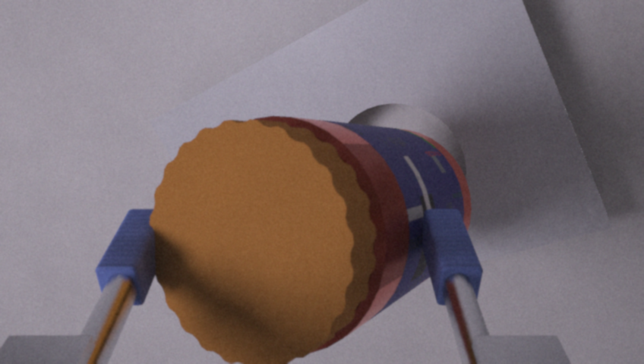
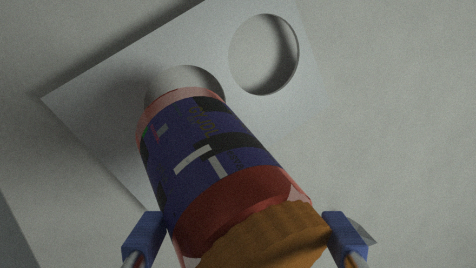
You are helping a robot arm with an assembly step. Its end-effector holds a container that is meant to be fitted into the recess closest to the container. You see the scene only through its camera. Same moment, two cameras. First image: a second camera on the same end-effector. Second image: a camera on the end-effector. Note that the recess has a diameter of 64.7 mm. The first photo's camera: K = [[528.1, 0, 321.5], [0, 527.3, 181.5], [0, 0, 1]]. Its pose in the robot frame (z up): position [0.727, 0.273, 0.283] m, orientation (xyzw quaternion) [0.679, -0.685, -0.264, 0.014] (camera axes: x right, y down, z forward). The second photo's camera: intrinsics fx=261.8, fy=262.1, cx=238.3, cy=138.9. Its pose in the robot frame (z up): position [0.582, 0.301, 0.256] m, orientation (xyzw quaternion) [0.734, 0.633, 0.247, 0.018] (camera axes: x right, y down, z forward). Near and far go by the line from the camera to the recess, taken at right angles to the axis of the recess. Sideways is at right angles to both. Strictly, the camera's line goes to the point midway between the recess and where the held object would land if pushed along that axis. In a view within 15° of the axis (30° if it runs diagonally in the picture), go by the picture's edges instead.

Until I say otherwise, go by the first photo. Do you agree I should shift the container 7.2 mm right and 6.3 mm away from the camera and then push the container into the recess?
Not yet. That move goes the wrong way. Swing the container's back end 16° right and 13° away from the camera, pivoting on its leading end. Move the container 7.2 mm left and 6.3 mm away from the camera. Then slide it straight in.
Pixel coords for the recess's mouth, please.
(396, 169)
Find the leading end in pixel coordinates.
(395, 205)
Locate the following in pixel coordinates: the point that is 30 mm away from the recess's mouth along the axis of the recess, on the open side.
(381, 194)
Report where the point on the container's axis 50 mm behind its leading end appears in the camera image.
(339, 219)
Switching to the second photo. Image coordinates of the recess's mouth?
(187, 107)
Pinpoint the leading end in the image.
(184, 128)
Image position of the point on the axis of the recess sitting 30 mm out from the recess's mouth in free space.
(194, 117)
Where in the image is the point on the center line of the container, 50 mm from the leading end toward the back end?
(217, 182)
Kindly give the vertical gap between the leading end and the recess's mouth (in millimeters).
43.5 mm
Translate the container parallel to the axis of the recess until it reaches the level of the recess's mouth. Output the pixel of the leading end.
(175, 111)
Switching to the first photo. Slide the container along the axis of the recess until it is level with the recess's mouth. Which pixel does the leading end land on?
(415, 166)
